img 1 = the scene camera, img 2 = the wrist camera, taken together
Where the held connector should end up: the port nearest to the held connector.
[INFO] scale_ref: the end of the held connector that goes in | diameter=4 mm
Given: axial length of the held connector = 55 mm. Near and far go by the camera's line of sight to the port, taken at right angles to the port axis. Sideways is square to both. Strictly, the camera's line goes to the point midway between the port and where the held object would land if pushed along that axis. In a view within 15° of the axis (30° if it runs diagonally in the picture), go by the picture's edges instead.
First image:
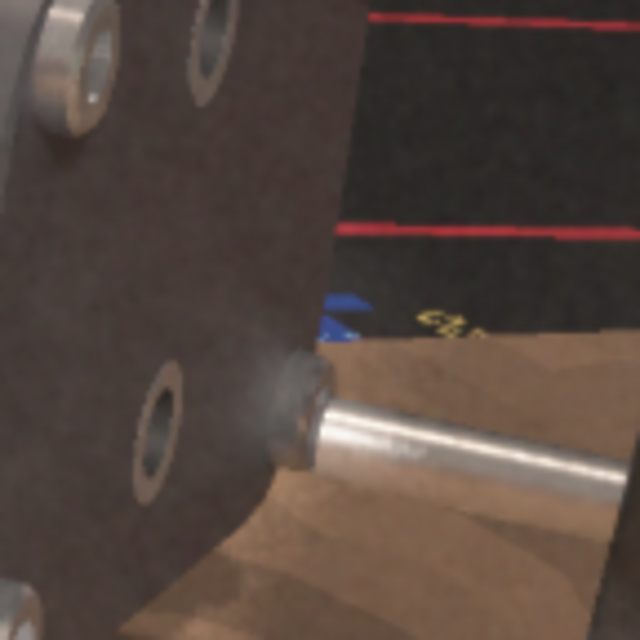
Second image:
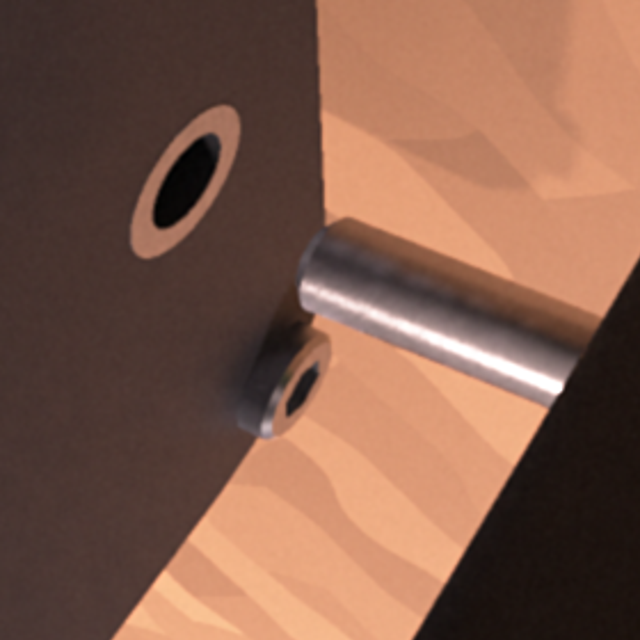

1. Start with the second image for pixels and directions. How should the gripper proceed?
Tilt the held connector's tail end 4° down in the image and 4° away from the camera, pivoting on its tip. Move the held connector 2 mm away from the camera. Then slide it straight in.
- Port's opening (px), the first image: (157,433)
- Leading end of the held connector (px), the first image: (312,435)
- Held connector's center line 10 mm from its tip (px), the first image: (518,480)
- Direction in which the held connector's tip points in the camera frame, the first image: [-0.96, -0.22, 0.20]
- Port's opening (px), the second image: (186,180)
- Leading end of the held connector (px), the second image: (316,258)
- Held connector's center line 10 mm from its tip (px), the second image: (535,346)
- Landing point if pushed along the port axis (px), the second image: (166,183)
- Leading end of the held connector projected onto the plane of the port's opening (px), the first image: (168,404)
